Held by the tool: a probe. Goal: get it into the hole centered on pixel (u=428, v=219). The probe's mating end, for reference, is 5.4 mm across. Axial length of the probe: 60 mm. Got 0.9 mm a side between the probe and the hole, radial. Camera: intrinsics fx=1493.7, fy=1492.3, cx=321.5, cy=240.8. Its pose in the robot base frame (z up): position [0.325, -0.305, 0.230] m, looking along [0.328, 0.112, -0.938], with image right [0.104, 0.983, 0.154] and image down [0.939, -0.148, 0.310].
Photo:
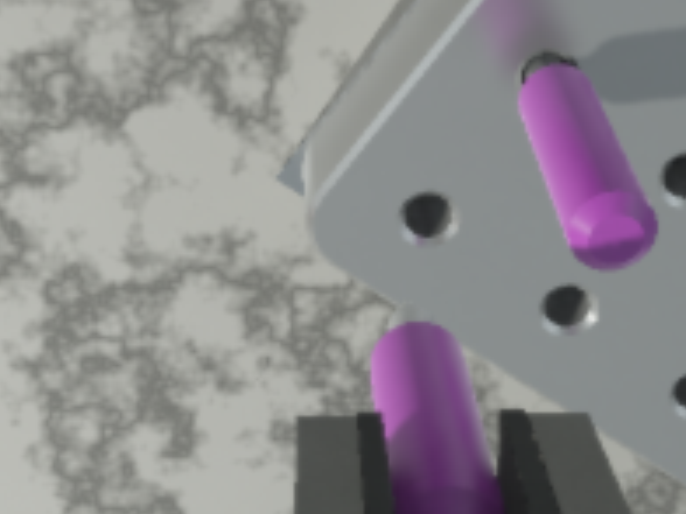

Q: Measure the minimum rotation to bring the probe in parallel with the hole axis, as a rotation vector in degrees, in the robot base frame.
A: [0, 11, 2]
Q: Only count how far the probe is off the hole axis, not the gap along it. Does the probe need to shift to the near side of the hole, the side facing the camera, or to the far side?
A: far
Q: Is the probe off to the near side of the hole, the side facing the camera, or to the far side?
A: near
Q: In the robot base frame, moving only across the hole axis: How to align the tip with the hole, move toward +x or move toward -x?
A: +x
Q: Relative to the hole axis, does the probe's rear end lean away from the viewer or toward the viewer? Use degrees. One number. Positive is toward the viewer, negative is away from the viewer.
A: 11
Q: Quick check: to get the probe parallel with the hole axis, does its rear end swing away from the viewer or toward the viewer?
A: away
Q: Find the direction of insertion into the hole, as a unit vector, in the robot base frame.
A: [-0.16, 0.14, -0.98]
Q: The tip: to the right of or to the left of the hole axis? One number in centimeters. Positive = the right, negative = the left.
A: -0.49
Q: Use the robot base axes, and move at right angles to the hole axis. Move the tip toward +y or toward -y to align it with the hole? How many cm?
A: 0.60 cm +y
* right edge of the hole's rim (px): (452, 215)
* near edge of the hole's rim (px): (425, 197)
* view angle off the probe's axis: 20°
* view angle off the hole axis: 28°
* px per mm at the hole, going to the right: 6.8
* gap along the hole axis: 4.03 cm
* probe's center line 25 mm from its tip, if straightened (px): (424, 423)
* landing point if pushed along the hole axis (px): (384, 161)
